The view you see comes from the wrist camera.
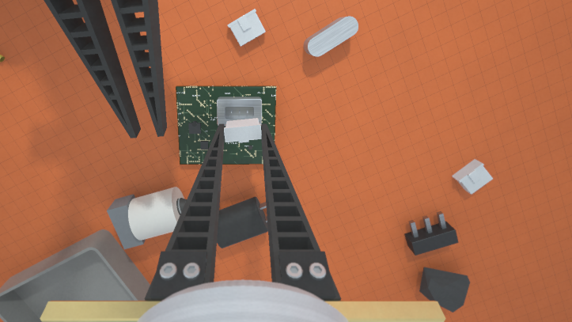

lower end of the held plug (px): (242, 125)
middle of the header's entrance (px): (239, 112)
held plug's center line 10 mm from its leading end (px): (242, 130)
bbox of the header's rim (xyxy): [224, 106, 254, 118]
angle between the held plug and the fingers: 19°

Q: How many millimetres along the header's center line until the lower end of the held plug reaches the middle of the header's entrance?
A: Can't tell exactly when looking along the axis: probably 25 to 49 mm. A look from the side would settle it.
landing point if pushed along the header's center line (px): (242, 114)
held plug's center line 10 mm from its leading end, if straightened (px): (242, 130)

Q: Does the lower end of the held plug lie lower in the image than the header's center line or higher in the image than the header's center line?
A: lower

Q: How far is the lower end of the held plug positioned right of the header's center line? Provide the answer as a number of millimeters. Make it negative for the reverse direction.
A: 2
